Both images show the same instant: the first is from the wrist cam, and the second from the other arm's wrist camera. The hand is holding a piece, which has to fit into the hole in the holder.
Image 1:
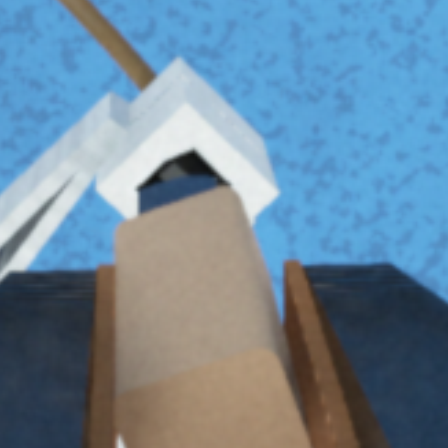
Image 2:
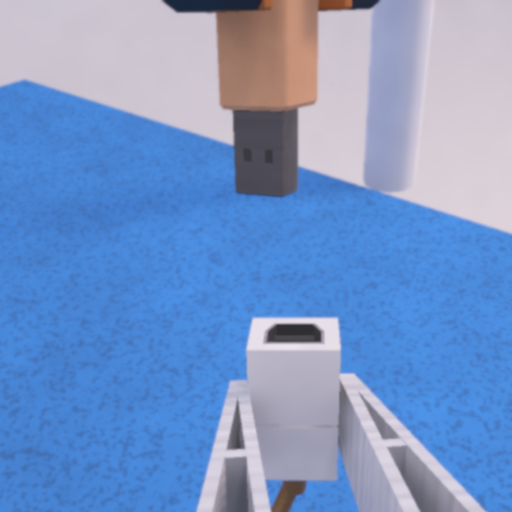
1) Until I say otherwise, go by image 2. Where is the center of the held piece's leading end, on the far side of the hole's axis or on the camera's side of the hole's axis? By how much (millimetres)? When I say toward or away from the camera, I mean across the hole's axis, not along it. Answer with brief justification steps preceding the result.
Image 2: leading end at (270, 191), hole at (294, 333)
Image 1: leading end at (187, 215), hole at (187, 191)
Let g be the gap along the axis, d the offset away from image 2's camera, and s the offset to the right in image 2
s ≈ -3.5 mm
In image 2 it looks 21.4 mm out along the axis: 0.93 g + 0.38 d + 0.01 s = 21.4
In image 1 it looks -0.3 mm across the axis (right is positive): 0.77 d + 0.64 s = -0.3
Solving: g = 22.0 mm, d = 2.5 mm
Final answer: Far side, 2.5 mm
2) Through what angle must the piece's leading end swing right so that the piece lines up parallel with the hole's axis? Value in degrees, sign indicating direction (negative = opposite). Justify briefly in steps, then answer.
Leading end at (270, 191)
20 mm back along its center line: (268, 45)
If it were straight, that would be at (268, 45)
The difference has a component of 0.0 px right
At about 7.2 px/mm, that's 0.0 / 7.2 = 0.0 mm
Its back end leans asin(0.0 / 20) = 0° that way
Final answer: 0
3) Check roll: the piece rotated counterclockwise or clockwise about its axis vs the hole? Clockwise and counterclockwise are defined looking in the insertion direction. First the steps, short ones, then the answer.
Across its leading end, its midline runs from (247, 189) to (294, 193)
Matched to the hole, that would run from (244, 191) to (297, 190)
So it's rolled about 25° clockwise
Final answer: Clockwise
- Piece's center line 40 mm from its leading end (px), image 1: (208, 385)
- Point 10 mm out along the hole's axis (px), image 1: (191, 219)
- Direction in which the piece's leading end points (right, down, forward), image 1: [0.00, -0.25, 0.97]
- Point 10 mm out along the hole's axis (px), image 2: (294, 273)
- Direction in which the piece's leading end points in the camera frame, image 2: [0.02, 0.90, 0.44]
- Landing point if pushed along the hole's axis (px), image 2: (272, 327)
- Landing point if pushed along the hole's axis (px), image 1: (180, 153)
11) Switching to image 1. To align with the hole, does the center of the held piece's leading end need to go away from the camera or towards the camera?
Away
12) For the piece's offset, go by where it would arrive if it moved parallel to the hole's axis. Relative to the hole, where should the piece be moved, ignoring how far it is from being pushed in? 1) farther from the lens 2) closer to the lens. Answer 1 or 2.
1
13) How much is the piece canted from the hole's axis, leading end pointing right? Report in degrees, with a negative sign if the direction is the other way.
0
